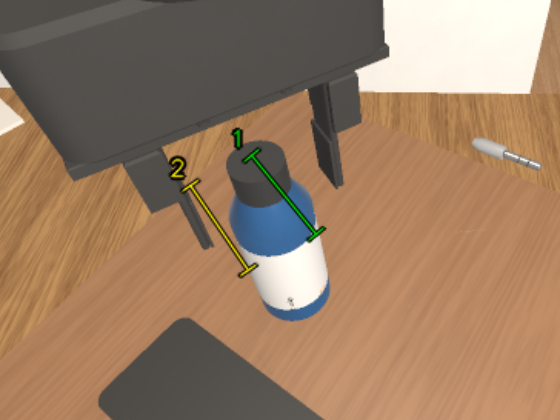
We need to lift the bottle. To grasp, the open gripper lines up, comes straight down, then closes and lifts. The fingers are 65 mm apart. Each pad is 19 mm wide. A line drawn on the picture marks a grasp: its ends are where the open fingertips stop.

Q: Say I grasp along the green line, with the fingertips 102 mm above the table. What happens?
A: It's held firmly, and lifts cleanly.
